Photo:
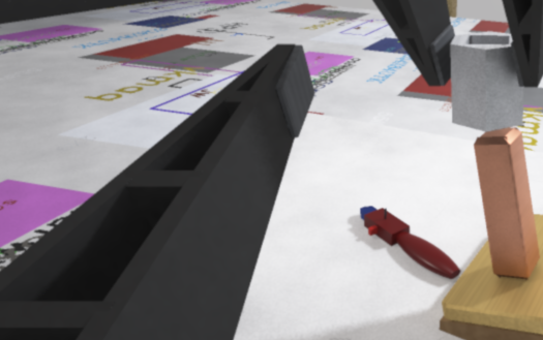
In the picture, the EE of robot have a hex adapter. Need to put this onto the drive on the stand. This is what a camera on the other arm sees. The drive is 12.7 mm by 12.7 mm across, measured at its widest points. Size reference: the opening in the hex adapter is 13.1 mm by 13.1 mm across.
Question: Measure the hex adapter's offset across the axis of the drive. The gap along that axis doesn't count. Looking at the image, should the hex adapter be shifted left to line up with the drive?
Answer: No

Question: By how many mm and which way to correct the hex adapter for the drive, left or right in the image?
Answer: 2.0 mm right

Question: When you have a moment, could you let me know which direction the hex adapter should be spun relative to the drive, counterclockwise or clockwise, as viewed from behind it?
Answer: Clockwise

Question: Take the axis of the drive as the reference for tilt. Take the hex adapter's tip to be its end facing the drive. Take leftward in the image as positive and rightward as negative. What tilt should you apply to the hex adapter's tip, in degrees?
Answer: -8°

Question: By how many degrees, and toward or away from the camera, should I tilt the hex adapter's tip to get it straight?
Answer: 7 degrees, toward the camera.
